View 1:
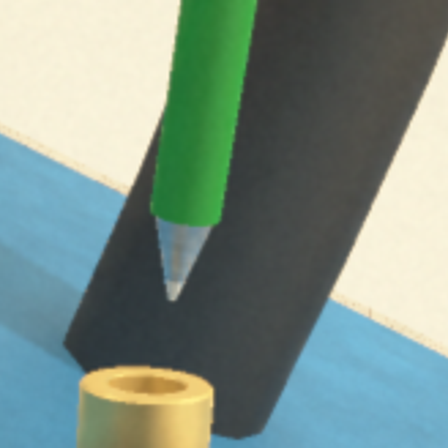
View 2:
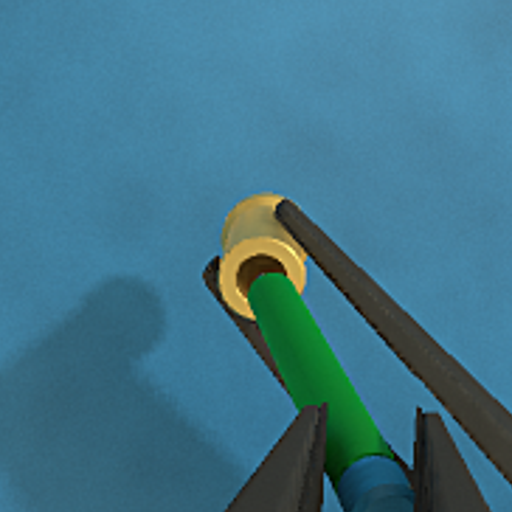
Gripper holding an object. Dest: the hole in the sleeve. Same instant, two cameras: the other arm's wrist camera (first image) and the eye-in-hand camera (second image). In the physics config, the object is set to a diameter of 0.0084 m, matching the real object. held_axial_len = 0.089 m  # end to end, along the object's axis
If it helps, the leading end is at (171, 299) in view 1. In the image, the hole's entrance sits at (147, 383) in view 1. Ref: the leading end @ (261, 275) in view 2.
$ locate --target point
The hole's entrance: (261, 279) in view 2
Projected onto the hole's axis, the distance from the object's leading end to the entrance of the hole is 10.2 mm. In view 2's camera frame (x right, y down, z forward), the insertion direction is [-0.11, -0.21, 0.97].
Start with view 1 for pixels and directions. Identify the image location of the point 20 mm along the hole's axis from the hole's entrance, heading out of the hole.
(158, 219)

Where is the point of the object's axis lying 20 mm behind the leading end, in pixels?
(196, 140)

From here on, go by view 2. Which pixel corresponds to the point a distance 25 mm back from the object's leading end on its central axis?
(287, 324)

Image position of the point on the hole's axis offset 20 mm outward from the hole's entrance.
(258, 306)

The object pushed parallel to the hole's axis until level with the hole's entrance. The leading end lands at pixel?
(263, 263)

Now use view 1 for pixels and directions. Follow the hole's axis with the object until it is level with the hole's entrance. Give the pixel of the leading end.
(165, 380)

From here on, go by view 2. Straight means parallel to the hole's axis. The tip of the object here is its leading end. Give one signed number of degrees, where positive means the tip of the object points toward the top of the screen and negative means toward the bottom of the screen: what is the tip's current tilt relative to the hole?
5.9

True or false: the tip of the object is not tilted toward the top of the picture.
False

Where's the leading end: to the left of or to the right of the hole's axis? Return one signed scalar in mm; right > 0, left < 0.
0.4

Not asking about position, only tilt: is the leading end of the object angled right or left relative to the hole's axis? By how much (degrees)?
10.6 degrees left

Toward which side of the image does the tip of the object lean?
Left

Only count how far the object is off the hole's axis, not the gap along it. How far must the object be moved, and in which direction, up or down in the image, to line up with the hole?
3.1 mm down

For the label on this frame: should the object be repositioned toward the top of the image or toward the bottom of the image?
Bottom
